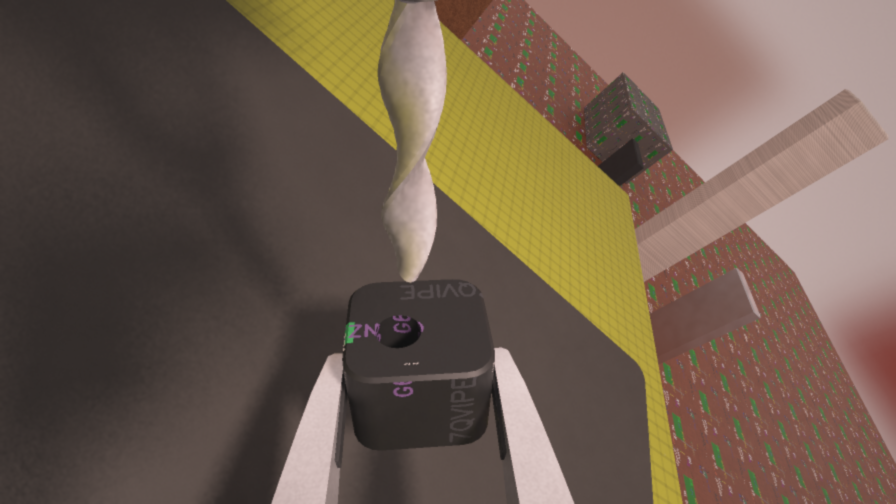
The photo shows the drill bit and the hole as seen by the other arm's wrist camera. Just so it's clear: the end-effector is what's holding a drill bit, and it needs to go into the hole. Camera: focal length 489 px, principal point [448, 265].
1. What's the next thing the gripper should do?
Tilt the drill bit's tail end 3° to the left and 5° further from the camera, pivoting on its leading end. Shift the drill bit 3 mm to the left and 8 mm further from the camera. Then slide it straight in.

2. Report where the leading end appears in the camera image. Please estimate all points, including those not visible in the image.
[408, 264]

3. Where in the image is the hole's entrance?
[398, 331]

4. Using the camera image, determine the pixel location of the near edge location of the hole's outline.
[399, 348]

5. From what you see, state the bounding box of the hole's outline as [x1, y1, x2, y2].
[375, 315, 421, 348]

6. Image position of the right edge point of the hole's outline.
[421, 329]

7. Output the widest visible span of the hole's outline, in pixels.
46 px

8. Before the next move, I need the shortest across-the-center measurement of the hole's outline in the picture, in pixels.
32 px

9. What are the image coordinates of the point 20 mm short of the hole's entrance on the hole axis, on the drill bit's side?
[394, 268]

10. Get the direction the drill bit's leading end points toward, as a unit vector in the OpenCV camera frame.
[-0.07, 0.73, 0.68]

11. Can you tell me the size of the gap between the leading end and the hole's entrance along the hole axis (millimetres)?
27 mm

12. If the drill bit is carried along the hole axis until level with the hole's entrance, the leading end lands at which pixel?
[411, 352]
